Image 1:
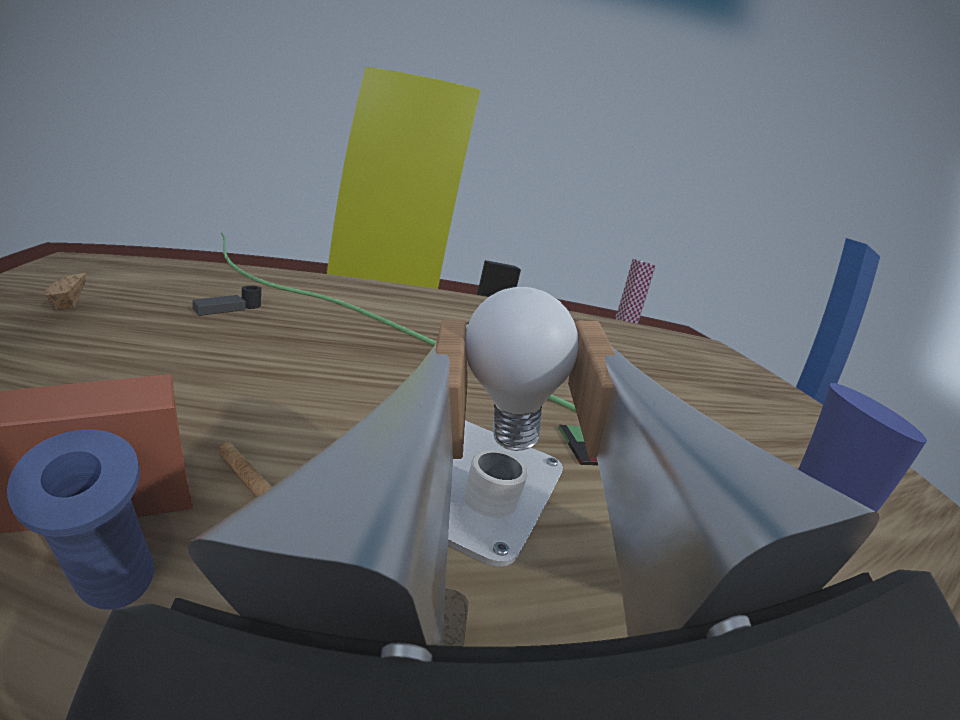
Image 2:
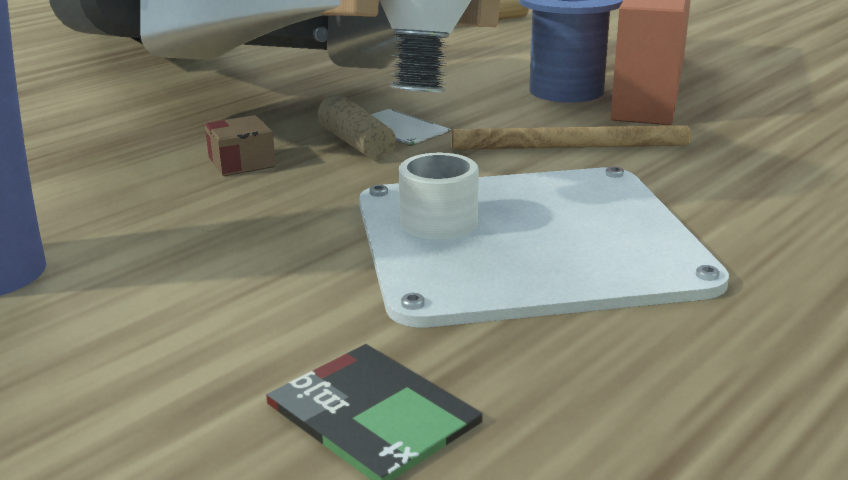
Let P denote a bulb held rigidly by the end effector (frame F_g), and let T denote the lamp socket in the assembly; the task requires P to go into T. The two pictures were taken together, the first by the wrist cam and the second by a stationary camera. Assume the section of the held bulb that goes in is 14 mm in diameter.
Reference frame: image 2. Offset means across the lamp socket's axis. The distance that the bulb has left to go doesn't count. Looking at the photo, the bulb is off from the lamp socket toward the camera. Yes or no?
No
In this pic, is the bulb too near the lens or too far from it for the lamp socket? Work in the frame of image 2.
Too far
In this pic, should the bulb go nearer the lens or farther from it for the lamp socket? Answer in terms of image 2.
Nearer
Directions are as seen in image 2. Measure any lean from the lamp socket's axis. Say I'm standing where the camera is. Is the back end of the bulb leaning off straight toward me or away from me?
Away
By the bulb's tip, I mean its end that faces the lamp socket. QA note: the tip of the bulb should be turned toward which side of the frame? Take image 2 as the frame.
Right
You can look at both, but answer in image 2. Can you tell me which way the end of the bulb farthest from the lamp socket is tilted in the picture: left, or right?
Right
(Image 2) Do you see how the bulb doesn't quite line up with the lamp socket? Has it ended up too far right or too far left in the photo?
It's ended up too far left.
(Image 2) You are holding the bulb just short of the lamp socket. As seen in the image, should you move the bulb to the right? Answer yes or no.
Yes
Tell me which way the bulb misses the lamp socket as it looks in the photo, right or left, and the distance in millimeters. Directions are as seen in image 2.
Left, 4.8 millimeters
